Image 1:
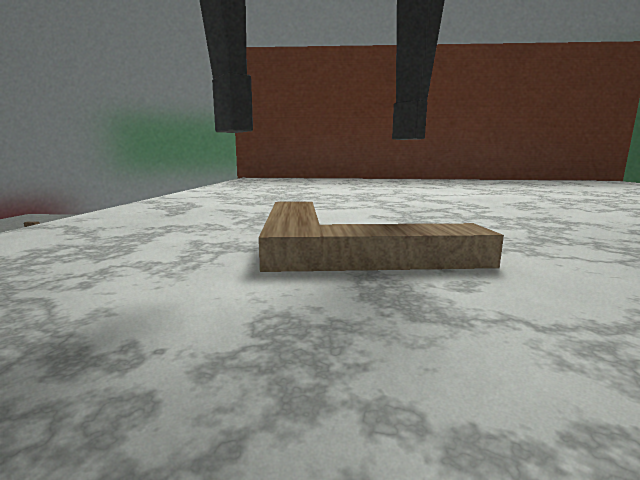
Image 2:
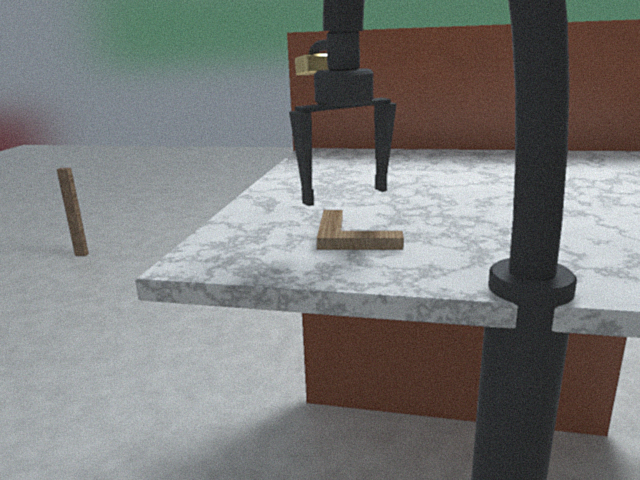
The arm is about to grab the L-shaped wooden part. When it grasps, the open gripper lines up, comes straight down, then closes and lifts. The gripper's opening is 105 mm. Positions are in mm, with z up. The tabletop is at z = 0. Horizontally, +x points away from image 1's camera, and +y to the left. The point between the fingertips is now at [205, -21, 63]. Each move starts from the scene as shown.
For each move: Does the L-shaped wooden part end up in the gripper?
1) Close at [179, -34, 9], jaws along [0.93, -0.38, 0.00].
Yes.
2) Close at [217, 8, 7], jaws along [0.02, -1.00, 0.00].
Yes.
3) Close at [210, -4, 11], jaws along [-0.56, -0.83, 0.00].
No.
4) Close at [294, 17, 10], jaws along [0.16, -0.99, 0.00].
Yes.
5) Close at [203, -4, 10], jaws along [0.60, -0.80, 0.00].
Yes.
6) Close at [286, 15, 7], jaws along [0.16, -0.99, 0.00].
Yes.
